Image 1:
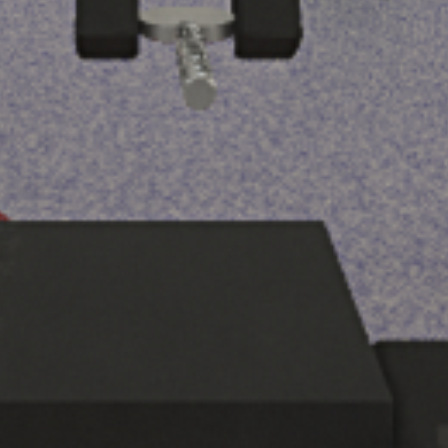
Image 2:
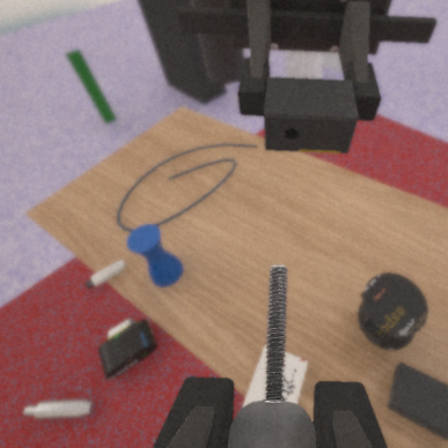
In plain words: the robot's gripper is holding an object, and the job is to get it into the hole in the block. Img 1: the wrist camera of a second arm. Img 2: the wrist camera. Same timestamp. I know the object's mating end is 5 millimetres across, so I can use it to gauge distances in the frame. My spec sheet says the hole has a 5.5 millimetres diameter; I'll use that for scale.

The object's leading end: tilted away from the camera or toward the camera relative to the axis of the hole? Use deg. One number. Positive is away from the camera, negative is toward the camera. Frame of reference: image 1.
-2.2
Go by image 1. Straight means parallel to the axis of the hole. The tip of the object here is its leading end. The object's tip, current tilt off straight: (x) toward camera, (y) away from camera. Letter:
x
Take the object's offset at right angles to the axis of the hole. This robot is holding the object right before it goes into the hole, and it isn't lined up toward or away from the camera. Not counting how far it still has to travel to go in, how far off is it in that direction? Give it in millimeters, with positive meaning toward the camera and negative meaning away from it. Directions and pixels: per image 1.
-0.7 mm
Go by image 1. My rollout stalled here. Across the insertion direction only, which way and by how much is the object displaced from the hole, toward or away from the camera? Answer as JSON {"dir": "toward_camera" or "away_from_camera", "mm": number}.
{"dir": "away_from_camera", "mm": 0.7}
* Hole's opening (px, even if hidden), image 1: (209, 314)
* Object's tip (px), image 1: (199, 93)
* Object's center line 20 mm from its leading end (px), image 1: (190, 48)
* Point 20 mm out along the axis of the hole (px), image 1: (194, 197)
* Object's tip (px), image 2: (279, 268)
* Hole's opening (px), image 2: (291, 135)
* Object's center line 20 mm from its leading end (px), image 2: (275, 356)
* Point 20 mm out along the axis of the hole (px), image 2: (290, 179)
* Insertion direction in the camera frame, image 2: [0.02, -0.78, 0.62]
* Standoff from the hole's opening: 49.0 mm
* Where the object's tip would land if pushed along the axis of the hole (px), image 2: (284, 135)
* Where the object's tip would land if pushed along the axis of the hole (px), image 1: (239, 318)
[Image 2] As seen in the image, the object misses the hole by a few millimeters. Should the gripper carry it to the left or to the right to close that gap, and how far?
To the right, 2.6 mm
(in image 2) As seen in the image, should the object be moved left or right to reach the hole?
Right
